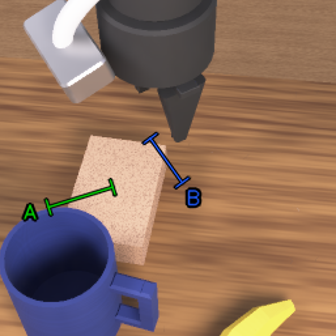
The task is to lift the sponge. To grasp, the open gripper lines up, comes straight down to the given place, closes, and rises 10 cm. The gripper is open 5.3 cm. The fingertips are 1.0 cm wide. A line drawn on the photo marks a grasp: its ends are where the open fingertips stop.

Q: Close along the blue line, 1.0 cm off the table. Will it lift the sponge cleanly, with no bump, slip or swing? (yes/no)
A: no
